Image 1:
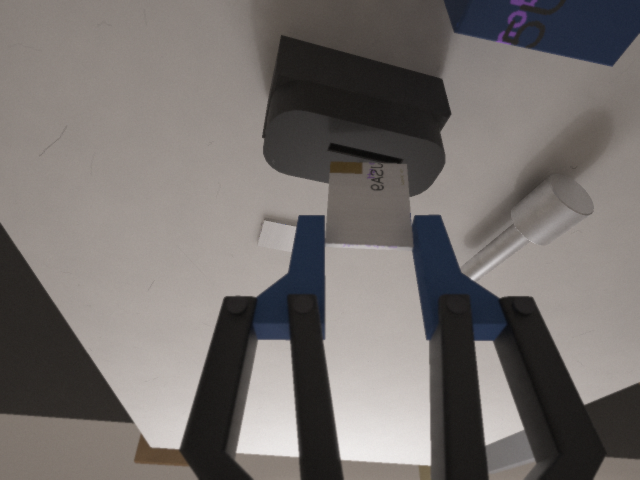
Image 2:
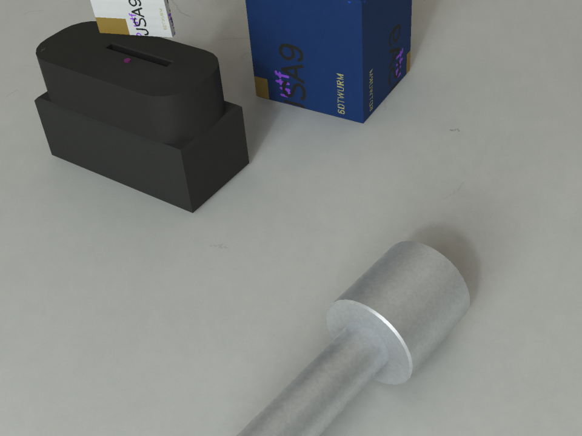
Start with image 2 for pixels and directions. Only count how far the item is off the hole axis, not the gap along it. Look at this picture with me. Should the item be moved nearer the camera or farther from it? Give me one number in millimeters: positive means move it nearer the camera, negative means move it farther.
+0.8 mm
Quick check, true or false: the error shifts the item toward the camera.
False
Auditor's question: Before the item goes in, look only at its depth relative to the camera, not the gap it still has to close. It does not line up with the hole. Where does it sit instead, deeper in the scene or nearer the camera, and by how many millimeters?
Deeper in the scene, 0.8 mm
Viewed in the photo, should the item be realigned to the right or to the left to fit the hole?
Left
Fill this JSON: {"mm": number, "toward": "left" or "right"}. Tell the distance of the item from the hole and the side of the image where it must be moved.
{"mm": 1.0, "toward": "left"}
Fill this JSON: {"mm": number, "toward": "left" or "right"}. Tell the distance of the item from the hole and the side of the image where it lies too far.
{"mm": 1.0, "toward": "right"}
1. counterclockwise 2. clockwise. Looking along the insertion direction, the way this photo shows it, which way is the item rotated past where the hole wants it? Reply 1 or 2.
1
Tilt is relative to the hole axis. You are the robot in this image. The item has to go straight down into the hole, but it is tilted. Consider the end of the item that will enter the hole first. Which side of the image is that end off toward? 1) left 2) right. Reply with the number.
2
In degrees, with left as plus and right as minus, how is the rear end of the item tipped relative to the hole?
+2°
